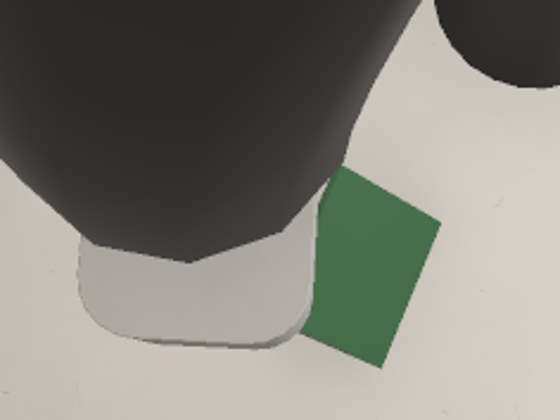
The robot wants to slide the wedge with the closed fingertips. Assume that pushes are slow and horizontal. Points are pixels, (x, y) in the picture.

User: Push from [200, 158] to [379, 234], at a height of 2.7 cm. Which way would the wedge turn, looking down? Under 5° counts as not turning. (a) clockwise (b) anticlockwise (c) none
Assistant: a
